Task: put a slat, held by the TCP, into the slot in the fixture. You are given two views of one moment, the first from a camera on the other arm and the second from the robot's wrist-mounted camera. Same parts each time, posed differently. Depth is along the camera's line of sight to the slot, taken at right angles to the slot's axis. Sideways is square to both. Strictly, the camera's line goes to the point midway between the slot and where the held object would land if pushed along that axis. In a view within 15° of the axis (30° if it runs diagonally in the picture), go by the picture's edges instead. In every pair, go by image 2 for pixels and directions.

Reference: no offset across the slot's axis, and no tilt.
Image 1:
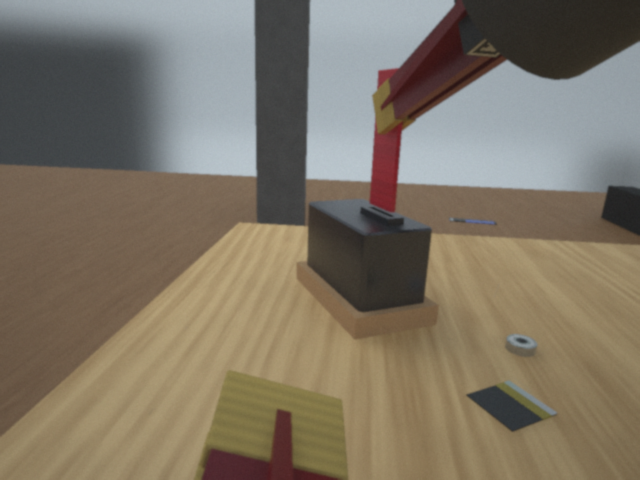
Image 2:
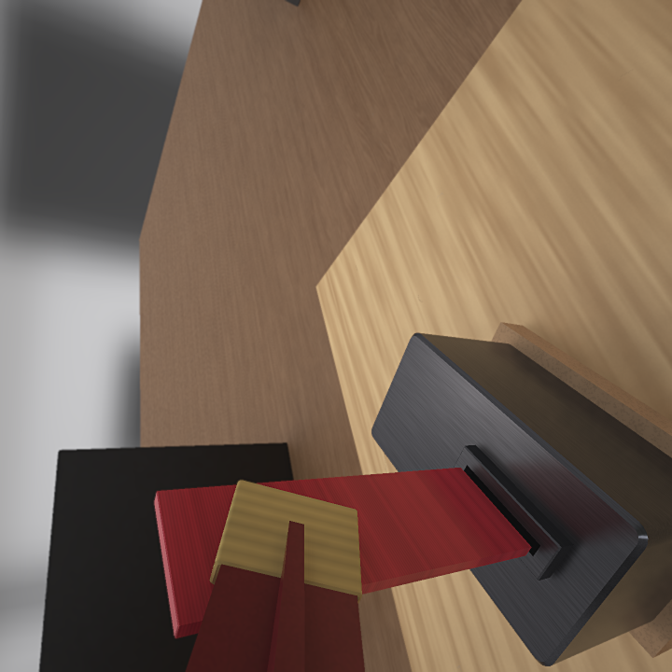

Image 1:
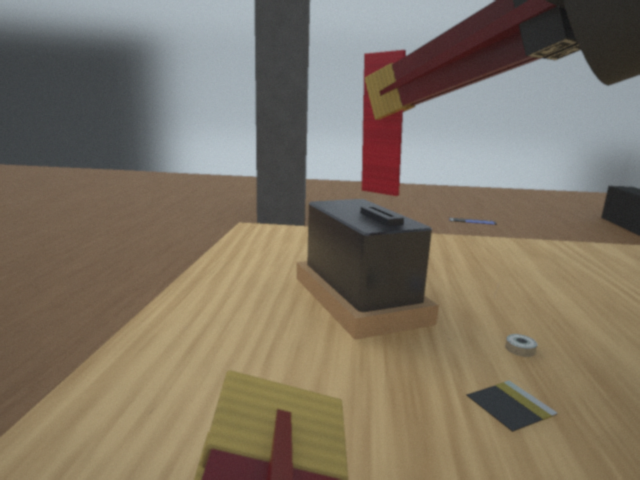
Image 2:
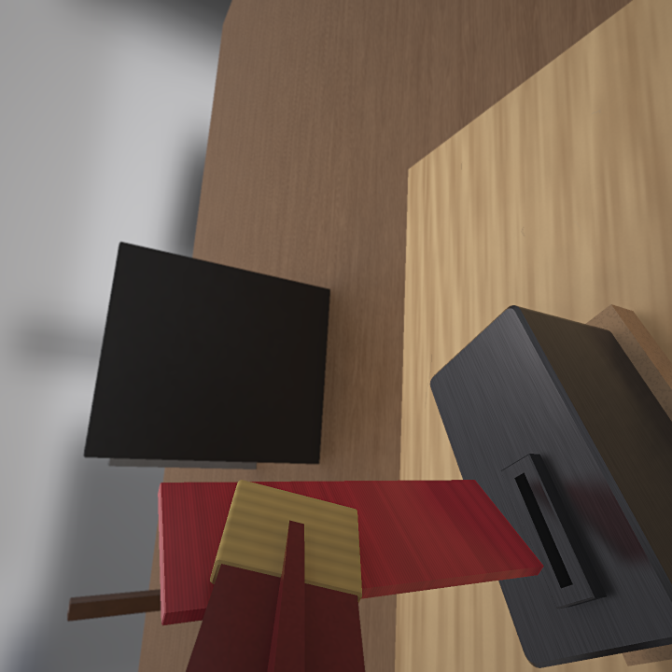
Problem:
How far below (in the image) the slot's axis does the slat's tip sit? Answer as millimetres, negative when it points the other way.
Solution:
-1

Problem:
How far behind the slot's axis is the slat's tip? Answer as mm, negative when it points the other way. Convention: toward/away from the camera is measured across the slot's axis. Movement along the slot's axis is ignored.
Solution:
2

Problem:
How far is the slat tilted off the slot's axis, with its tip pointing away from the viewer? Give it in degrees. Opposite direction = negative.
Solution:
-3
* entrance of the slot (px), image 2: x=541, y=527

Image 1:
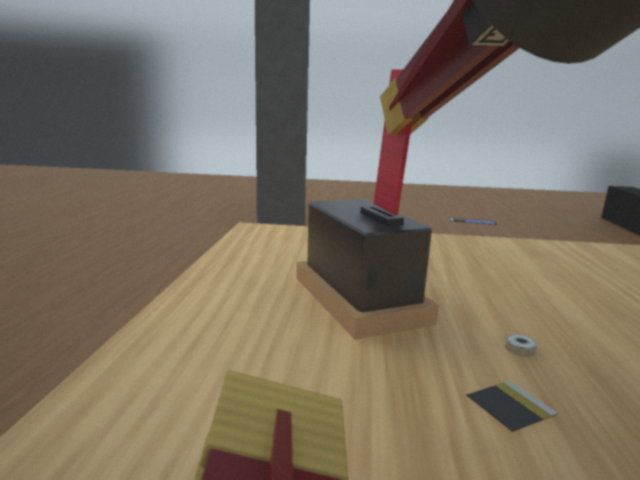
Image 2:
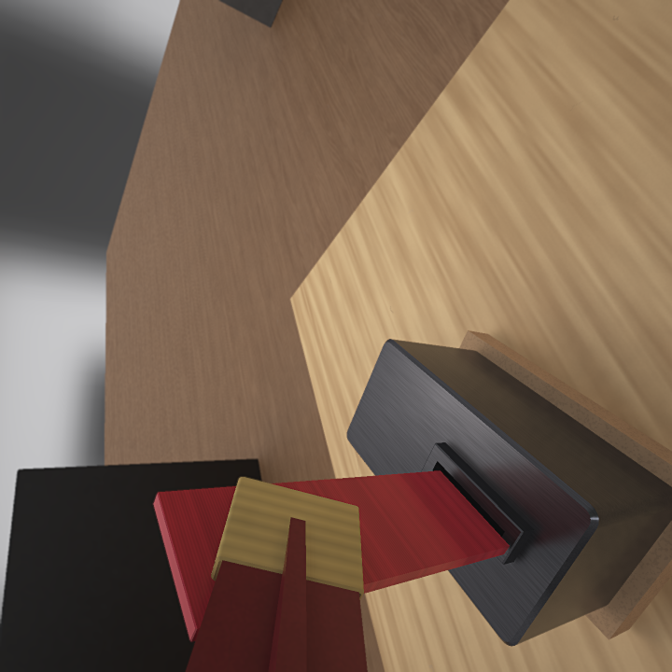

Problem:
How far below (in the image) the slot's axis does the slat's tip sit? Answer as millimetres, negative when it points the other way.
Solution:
3

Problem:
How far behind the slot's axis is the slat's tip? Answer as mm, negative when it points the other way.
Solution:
-3

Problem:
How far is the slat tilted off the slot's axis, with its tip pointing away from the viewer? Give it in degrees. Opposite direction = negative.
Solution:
4
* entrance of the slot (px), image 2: x=465, y=498

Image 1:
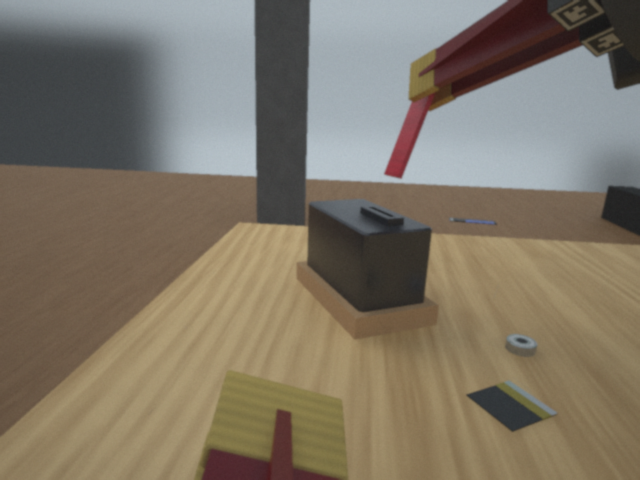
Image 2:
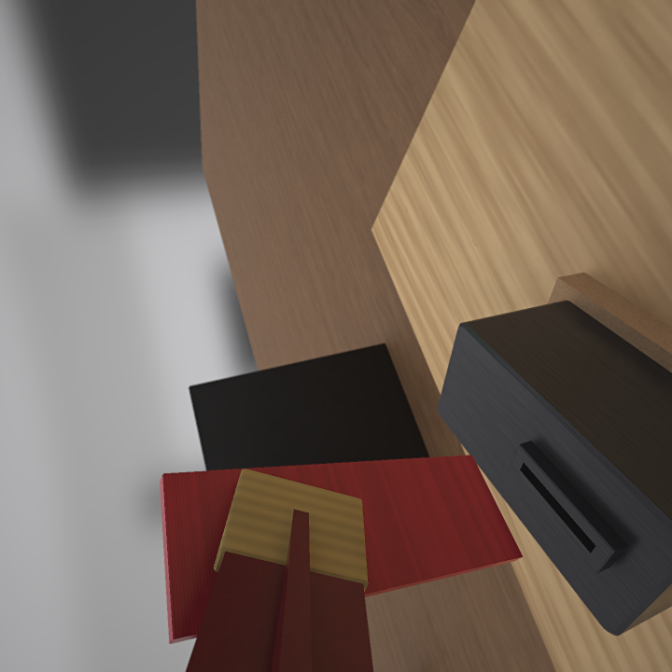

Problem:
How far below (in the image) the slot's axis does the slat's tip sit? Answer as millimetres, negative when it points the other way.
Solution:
-6

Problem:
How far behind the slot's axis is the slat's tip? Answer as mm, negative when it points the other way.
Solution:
-6

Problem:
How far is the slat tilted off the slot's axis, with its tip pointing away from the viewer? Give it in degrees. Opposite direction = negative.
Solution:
18
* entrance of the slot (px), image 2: x=554, y=504
